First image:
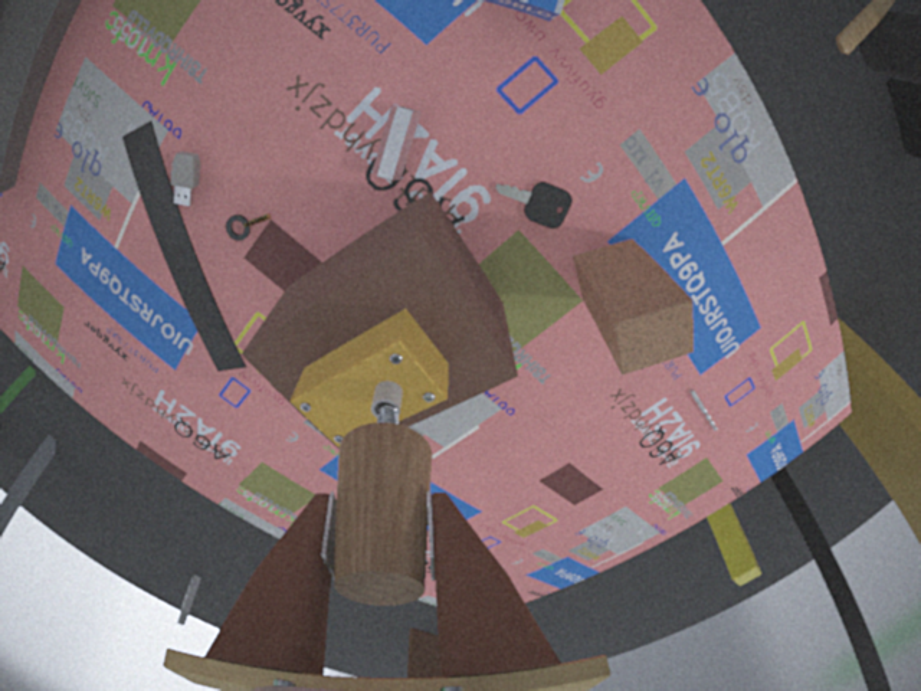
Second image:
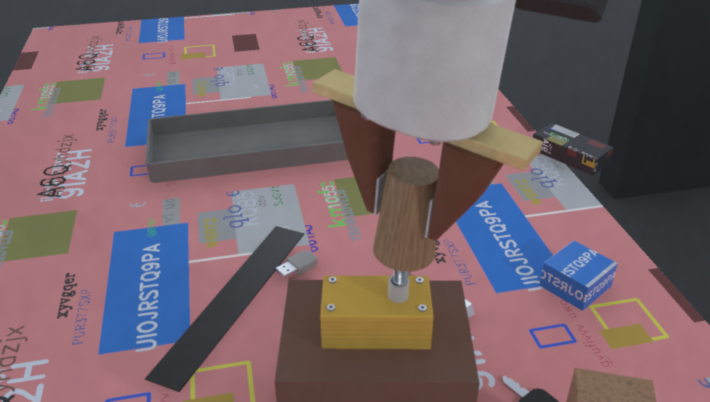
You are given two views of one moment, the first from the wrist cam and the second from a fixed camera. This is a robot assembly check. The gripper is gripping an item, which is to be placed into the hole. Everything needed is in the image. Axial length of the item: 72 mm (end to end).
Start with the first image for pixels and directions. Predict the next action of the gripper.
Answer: Tilt the item's back end 4 degrees to the left, pivoting on its tip. Move the item 1 mm to the left. Then slide it straight in.
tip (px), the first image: (388, 413)
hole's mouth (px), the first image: (385, 410)
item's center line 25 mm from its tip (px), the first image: (385, 463)
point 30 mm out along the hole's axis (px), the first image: (374, 470)
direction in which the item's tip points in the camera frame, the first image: [-0.08, -0.55, 0.83]
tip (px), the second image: (400, 280)
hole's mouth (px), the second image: (398, 280)
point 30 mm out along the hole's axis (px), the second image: (400, 236)
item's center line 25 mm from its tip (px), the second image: (404, 245)
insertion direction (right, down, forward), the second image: [0.00, 0.82, 0.57]
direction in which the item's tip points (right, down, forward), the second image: [-0.05, 0.80, 0.60]
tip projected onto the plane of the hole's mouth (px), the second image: (400, 282)
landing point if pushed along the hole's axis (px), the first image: (388, 411)
